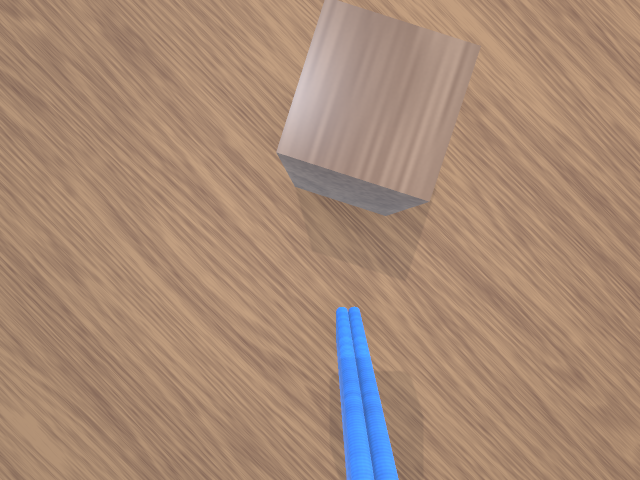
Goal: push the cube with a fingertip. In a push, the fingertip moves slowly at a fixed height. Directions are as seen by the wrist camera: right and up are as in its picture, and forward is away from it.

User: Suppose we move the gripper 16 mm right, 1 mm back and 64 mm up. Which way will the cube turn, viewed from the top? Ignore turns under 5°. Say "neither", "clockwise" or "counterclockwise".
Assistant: counterclockwise

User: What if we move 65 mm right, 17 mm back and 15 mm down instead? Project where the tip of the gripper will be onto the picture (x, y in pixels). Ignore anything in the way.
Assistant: (540, 384)

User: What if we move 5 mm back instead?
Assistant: (348, 327)
